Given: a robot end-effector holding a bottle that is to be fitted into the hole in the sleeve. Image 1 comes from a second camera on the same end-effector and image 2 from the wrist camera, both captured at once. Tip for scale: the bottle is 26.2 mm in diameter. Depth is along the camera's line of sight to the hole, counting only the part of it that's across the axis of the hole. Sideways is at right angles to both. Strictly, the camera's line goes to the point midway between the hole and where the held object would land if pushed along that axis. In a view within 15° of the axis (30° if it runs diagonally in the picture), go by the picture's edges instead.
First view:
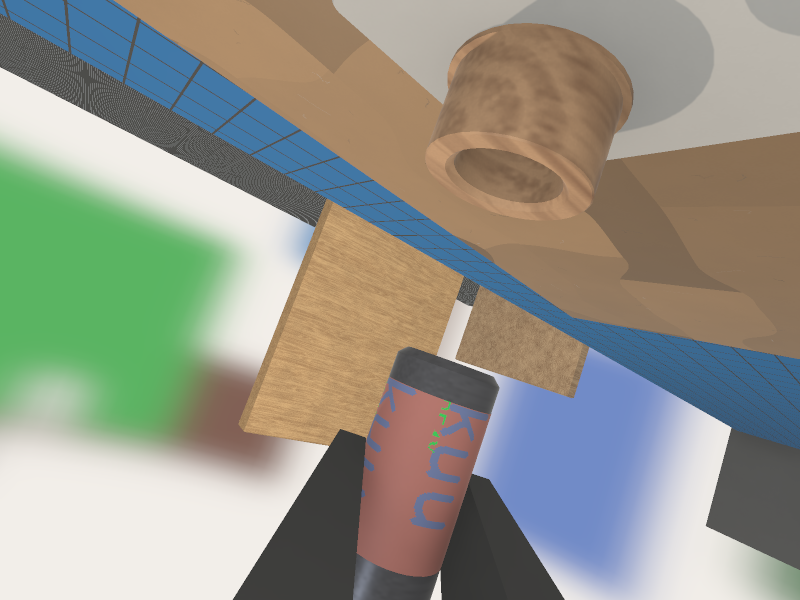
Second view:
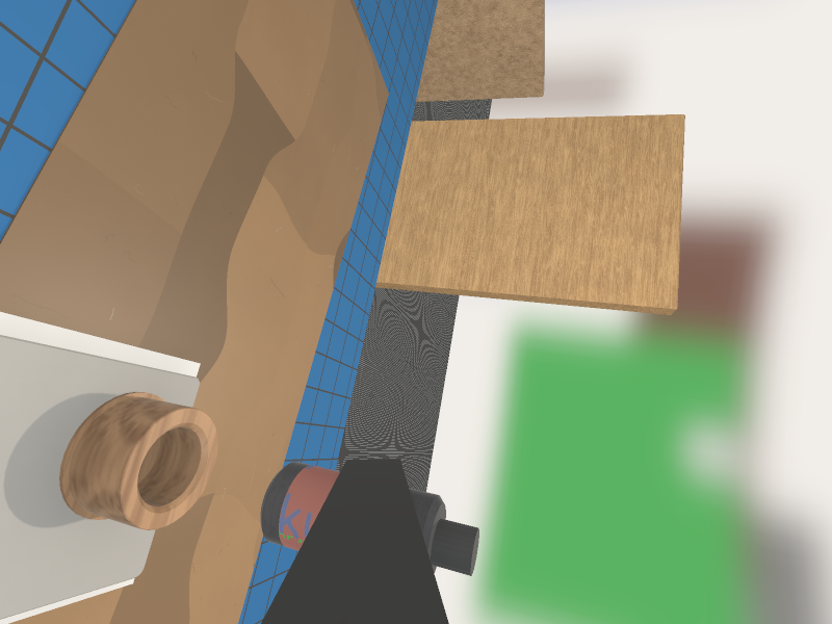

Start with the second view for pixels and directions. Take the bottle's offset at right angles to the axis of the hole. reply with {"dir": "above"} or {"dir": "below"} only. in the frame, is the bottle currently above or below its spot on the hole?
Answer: {"dir": "below"}

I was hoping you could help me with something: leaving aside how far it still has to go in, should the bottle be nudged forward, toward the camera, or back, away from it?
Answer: back

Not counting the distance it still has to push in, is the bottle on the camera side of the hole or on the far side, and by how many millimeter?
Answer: On the camera side, 3 mm.
